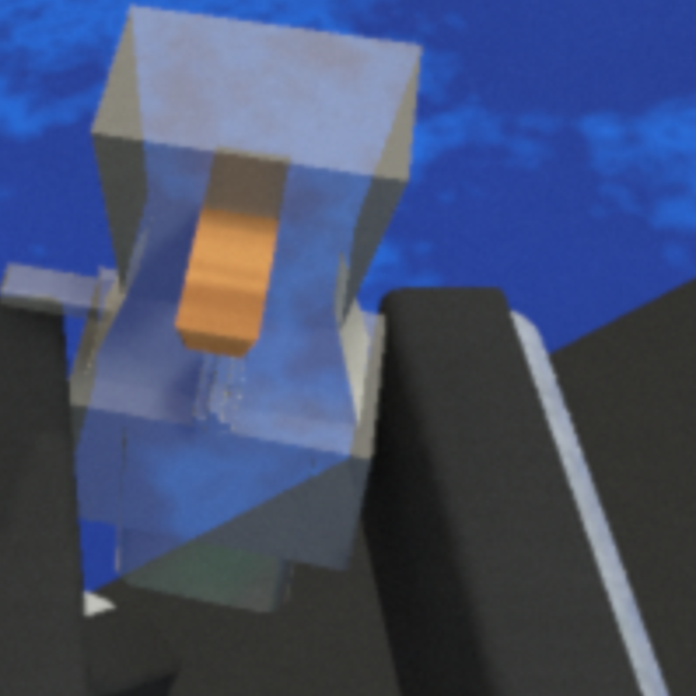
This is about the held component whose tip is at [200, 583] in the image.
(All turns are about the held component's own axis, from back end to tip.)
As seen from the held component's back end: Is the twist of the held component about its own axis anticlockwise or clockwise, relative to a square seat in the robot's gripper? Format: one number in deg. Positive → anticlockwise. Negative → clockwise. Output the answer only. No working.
-15
